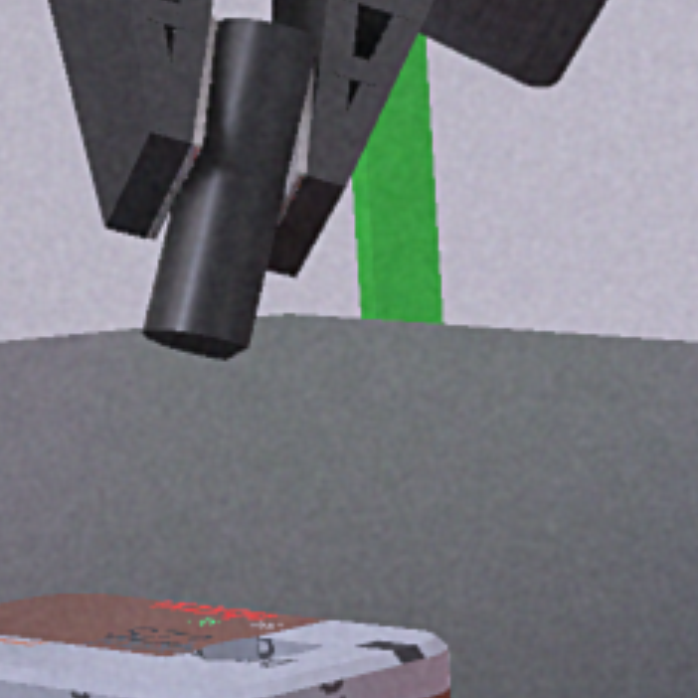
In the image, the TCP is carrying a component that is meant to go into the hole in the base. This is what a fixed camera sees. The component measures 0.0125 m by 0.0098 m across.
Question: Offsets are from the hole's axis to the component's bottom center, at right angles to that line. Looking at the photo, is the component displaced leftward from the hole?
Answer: Yes
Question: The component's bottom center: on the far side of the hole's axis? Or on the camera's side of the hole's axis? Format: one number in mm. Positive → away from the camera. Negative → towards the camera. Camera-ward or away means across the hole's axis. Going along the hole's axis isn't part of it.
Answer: 1.7
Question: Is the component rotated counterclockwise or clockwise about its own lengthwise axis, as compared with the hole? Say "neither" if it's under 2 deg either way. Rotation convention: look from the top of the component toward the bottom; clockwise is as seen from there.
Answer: clockwise
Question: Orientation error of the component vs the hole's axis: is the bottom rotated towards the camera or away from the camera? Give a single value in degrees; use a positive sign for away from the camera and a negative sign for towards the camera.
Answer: -15
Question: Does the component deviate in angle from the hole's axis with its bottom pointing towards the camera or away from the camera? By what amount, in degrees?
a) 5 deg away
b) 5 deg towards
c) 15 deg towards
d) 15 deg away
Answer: c
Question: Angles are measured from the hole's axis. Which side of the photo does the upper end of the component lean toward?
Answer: The right.
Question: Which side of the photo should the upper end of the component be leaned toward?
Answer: The left.
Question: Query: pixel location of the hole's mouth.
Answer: x=260, y=647
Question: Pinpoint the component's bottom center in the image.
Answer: x=203, y=346
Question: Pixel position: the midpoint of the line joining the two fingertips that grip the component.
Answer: x=225, y=207
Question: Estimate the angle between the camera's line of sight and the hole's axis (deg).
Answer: 80
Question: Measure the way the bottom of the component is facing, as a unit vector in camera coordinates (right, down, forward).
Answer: [-0.16, 0.96, -0.22]
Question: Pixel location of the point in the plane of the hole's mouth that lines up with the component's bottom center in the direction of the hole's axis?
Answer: x=224, y=648
